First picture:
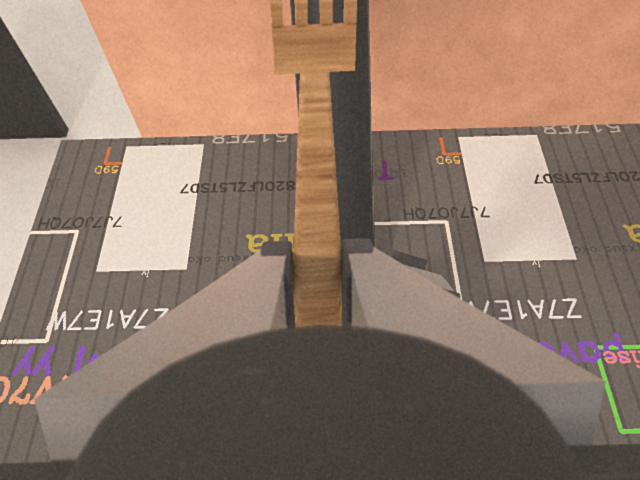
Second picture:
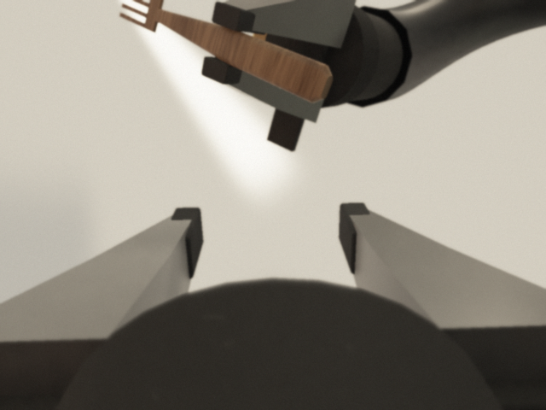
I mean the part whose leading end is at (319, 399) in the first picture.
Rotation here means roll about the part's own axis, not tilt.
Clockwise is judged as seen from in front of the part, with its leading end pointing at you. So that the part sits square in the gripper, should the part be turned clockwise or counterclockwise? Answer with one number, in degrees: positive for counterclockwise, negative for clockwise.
6

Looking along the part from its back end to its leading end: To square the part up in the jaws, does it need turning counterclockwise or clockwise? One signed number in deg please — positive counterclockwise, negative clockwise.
-6

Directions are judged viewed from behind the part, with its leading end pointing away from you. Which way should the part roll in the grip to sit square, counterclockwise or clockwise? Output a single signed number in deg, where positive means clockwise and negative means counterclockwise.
6
